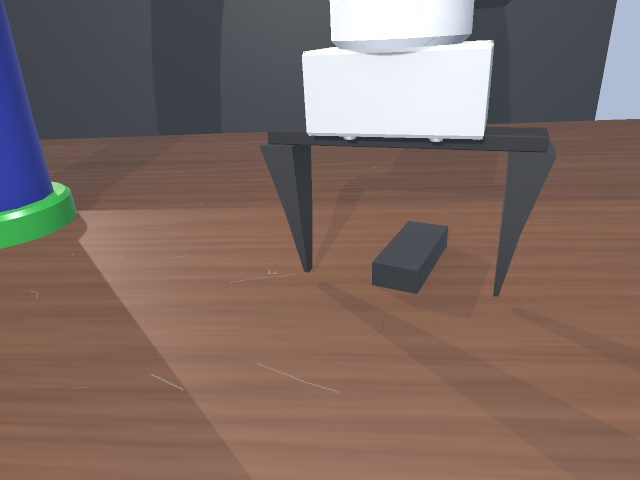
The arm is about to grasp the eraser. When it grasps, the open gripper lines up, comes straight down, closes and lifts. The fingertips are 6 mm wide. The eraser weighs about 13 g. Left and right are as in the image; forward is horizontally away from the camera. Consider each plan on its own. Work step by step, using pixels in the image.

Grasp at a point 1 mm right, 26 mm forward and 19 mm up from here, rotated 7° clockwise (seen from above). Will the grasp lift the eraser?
Open fingertips: (314, 214) and (478, 236)
Their height above the table: 23 mm
Way in: clear.
Between the pads: nothing. They close 10 mm short of it.
Answer: No

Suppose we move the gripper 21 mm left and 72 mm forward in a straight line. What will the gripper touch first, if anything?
Path of the gripper's tip: (395, 281) to (344, 225)
Height above the table: 4 mm to 4 mm
After 46 mm, a finger hits the eraser at (442, 234).
Answer: The eraser

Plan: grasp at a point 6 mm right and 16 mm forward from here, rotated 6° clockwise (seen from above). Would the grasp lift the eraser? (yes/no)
Open fingertips: (325, 253) and (493, 280)
Their height above the table: 4 mm
Way in: clear.
The fingers overlap it by 9 mm from their tips.
Width at the pads: 22 mm
Once gripped, the pads press on it head-on.
Weight: about 13 g
Center of mass: (412, 253), 10 mm horizontally from the middle of where it's gripped
The pads can hold that.
Answer: yes
